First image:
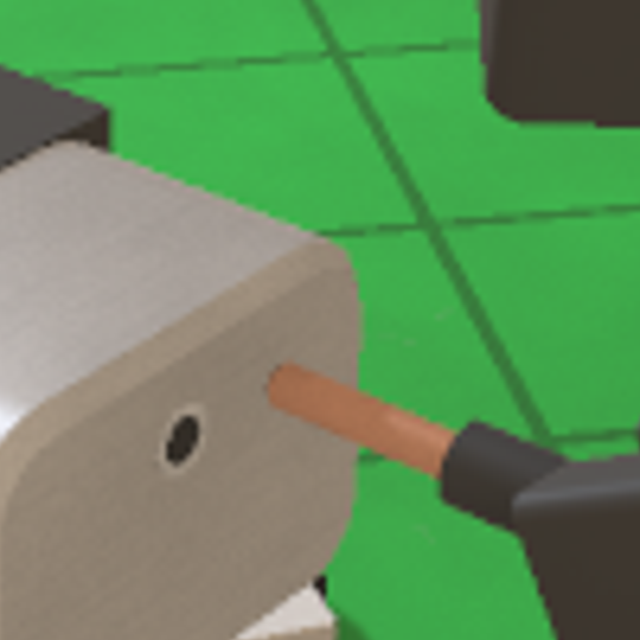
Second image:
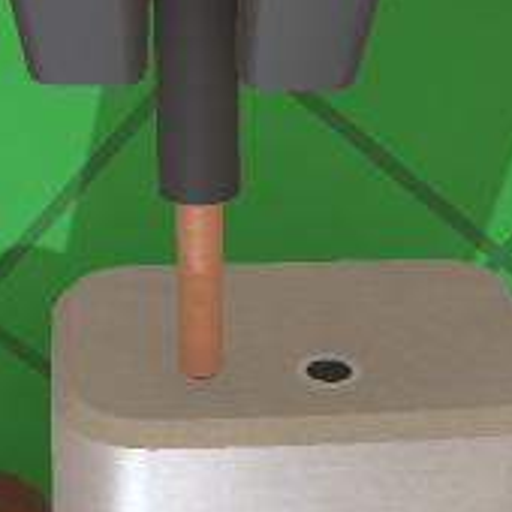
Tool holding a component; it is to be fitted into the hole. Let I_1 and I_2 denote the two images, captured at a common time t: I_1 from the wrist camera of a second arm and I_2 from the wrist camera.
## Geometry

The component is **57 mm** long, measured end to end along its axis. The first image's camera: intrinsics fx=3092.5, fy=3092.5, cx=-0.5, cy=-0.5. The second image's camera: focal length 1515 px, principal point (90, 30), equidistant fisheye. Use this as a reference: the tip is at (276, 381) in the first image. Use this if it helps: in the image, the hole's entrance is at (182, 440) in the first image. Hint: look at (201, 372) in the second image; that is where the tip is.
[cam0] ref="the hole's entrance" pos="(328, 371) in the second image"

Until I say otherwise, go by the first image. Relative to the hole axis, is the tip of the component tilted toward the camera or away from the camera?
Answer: Toward

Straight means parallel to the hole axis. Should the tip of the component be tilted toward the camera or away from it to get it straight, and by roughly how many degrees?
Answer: Away from the camera, 2.5°

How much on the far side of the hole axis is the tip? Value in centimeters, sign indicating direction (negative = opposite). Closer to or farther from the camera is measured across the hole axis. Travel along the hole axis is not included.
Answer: 0.92

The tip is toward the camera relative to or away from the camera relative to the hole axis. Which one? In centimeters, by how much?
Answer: Away, 0.92 cm

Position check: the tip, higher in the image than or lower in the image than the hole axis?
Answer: Higher

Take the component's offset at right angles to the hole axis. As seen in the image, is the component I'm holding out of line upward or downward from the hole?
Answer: upward
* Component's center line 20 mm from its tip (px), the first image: (484, 471)
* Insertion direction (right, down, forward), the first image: [-0.74, -0.27, 0.62]
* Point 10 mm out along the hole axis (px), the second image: (335, 274)
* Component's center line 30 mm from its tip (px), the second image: (196, 57)
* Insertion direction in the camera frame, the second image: [0.00, 0.96, 0.30]
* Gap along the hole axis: 0.02 cm
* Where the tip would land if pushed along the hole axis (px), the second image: (201, 374)
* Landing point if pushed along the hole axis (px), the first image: (274, 381)

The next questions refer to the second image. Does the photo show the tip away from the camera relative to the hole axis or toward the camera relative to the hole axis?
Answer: Toward

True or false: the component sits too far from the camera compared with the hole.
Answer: False

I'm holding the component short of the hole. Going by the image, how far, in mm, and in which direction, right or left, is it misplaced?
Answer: 11.7 mm, left

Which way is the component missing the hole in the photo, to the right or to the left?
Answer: It's missing it to the left.
